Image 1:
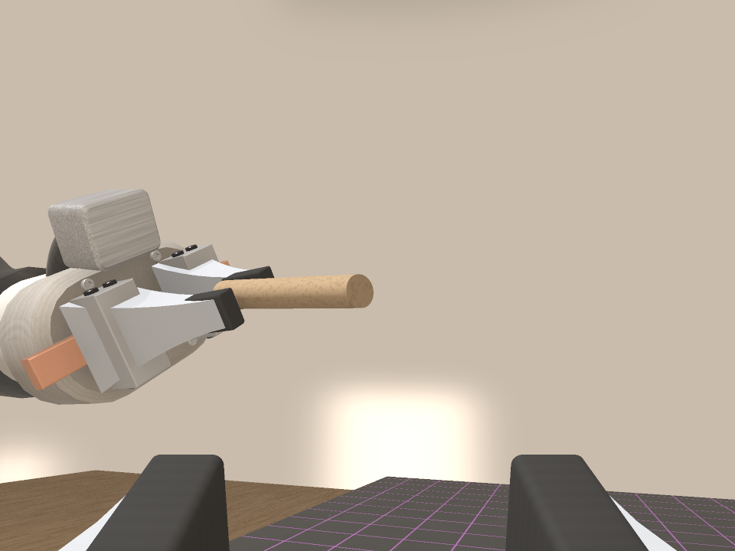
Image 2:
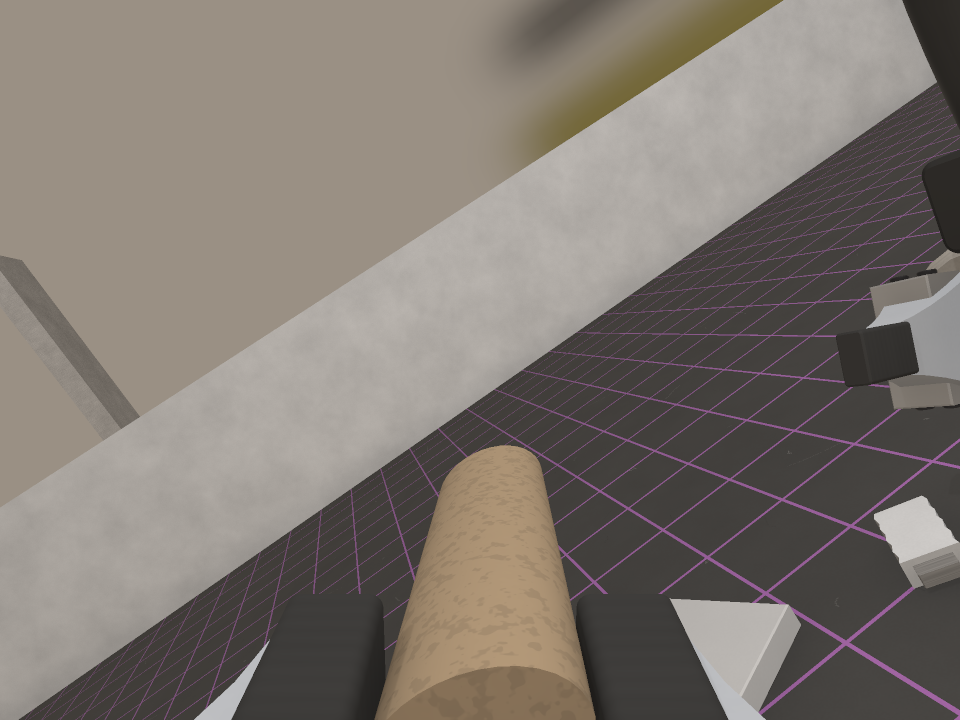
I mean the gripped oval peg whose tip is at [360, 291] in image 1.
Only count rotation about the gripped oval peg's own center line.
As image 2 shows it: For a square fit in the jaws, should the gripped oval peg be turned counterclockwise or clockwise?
clockwise
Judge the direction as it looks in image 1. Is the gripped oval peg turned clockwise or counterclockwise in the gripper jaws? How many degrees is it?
28 deg clockwise
